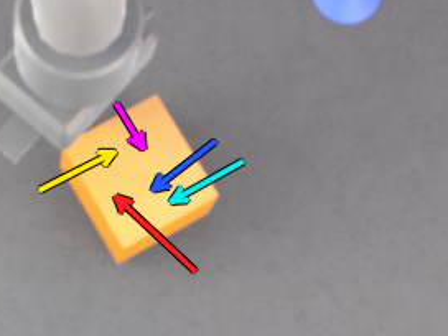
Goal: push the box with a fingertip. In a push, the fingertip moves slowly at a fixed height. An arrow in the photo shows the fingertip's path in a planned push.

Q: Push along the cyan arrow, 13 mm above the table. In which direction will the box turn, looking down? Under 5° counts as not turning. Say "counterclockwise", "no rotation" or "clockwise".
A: clockwise
